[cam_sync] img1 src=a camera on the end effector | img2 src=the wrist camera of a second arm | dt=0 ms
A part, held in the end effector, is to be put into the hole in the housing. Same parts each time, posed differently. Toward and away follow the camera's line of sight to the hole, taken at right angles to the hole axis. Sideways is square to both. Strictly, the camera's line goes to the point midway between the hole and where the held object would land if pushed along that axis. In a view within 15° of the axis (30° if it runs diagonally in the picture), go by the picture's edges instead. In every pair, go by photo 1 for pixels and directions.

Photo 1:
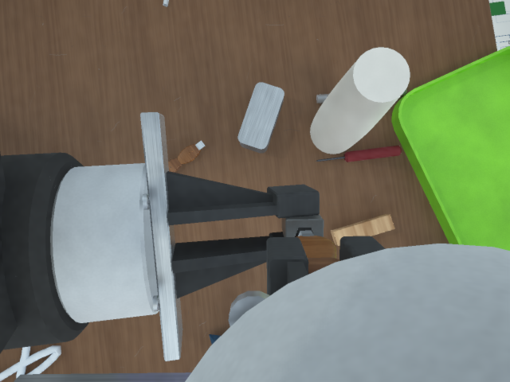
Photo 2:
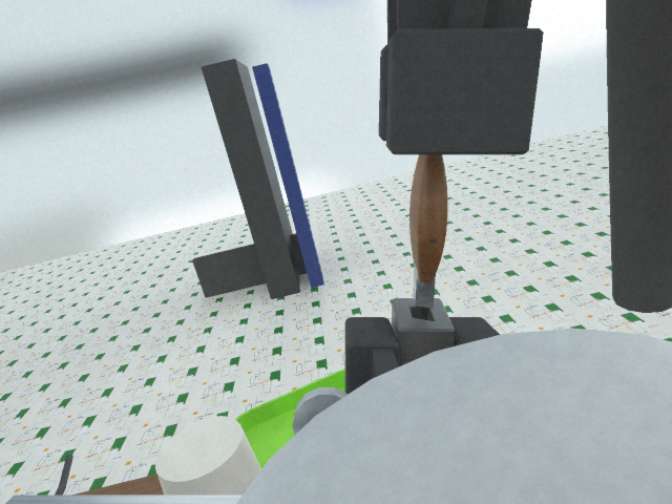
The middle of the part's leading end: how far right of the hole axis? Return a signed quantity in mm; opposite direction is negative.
0.0
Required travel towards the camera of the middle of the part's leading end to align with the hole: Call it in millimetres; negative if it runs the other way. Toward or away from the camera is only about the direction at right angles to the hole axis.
0.0
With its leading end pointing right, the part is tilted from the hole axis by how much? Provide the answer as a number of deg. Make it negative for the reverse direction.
0
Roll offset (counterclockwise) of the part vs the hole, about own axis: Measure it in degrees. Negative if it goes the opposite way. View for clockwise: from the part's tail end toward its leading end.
0
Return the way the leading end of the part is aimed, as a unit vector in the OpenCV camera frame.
[0.01, -0.16, 0.99]

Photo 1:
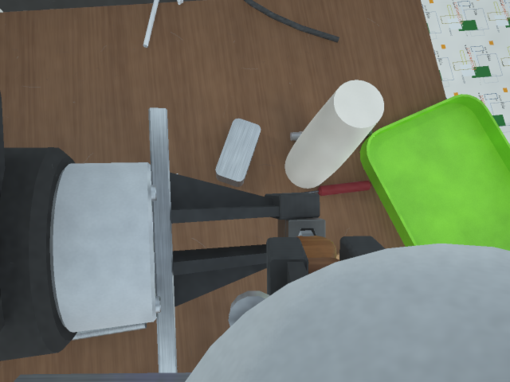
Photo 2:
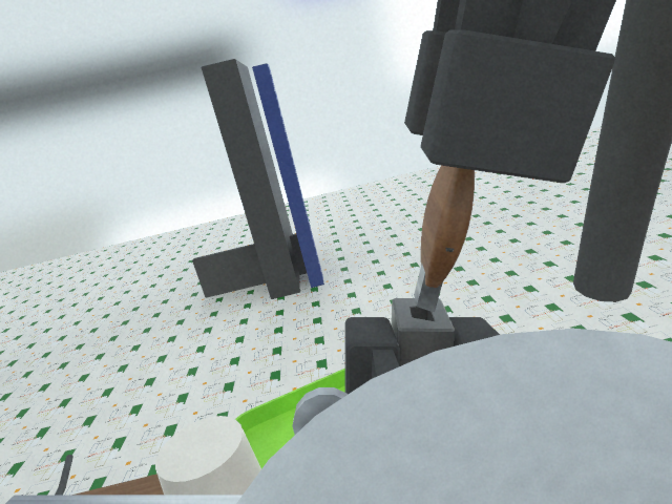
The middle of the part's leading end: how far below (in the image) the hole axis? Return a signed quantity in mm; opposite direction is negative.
0.6
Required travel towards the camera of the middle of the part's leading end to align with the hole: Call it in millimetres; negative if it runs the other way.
-1.1
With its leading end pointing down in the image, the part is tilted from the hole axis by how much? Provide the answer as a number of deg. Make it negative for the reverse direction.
-11
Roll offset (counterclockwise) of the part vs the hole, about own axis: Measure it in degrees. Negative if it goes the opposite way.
1
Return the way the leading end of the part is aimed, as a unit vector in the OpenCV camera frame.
[0.01, -0.16, 0.99]

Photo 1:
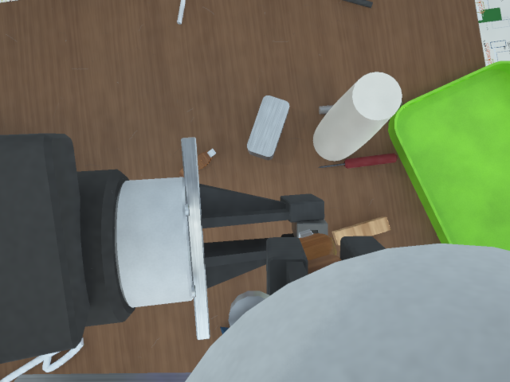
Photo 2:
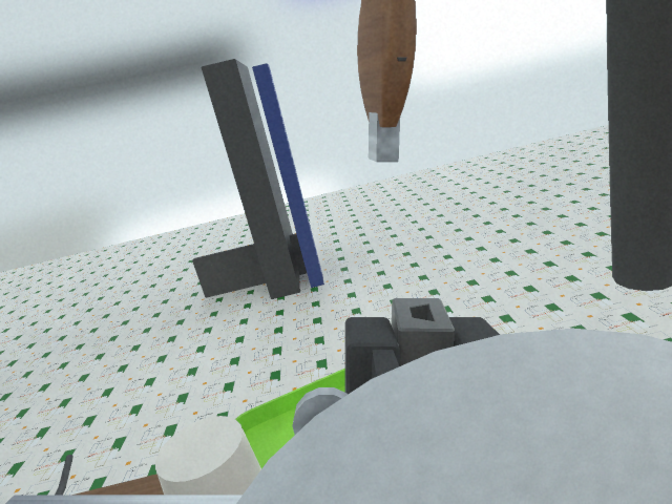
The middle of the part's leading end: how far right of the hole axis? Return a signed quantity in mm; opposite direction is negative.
-2.4
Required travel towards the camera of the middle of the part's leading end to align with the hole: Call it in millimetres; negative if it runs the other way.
-11.0
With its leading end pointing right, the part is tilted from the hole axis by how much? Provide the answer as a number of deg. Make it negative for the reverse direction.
0
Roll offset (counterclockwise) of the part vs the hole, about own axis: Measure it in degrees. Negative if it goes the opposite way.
16
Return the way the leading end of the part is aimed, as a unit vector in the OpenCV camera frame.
[0.01, -0.16, 0.99]

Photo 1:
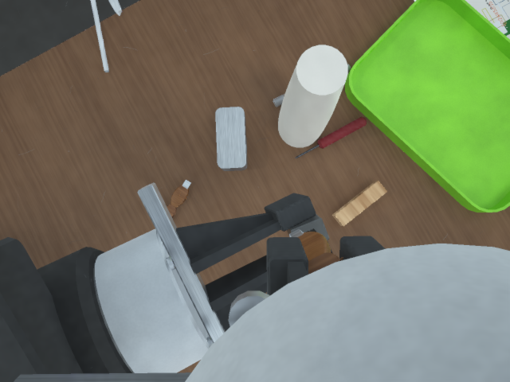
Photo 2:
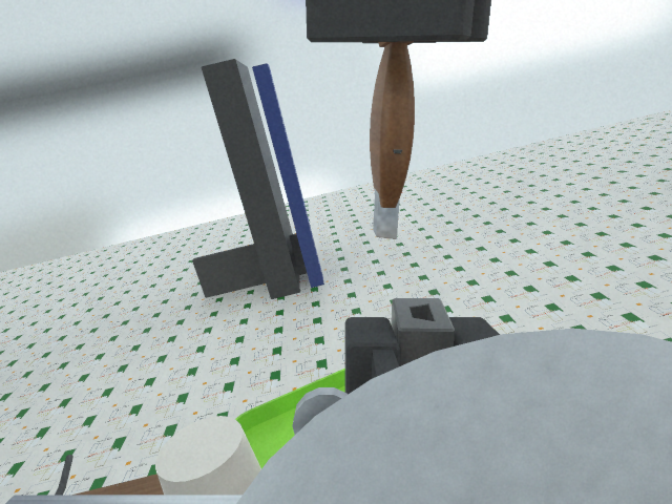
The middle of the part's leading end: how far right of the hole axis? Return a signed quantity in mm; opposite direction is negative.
-9.3
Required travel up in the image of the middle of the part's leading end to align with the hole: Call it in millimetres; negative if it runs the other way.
-5.0
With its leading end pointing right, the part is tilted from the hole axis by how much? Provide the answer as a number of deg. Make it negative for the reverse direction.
-1
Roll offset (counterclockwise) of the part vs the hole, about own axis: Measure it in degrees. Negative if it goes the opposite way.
5
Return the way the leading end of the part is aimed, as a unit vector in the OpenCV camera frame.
[-0.08, -0.16, 0.98]
